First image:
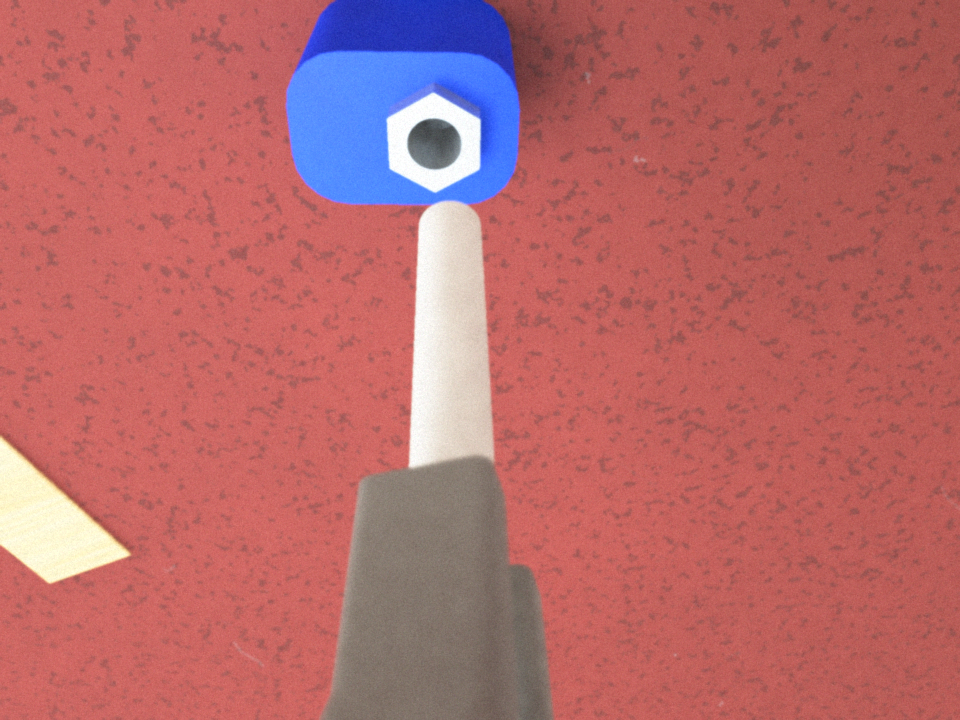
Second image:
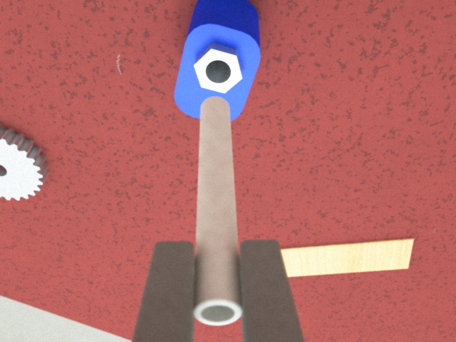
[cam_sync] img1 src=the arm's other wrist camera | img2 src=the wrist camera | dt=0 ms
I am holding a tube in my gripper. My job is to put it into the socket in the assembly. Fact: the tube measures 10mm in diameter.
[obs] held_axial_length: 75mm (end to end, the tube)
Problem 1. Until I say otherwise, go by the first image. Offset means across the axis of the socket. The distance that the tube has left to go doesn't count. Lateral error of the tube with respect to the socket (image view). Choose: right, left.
Right
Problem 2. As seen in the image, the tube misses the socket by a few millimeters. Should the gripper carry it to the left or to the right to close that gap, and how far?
To the left, 3 mm
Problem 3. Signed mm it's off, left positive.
-3 mm
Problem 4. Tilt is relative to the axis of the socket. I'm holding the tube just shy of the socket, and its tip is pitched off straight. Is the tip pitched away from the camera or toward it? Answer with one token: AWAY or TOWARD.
TOWARD
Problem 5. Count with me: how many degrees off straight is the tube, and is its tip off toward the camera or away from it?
4 degrees, toward the camera.
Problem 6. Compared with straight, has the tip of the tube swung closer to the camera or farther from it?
closer
